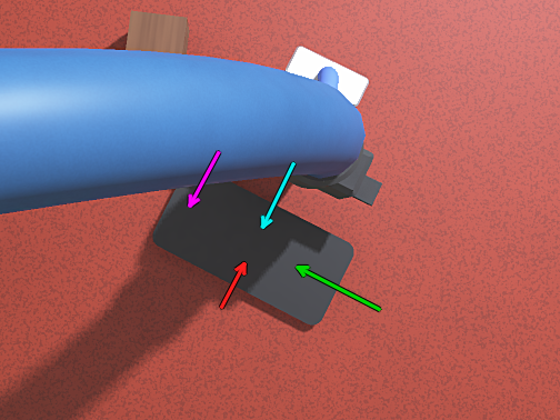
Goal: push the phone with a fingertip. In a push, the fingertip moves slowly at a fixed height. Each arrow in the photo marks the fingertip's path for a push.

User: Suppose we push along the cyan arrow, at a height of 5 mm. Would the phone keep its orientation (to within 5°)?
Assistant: Yes.
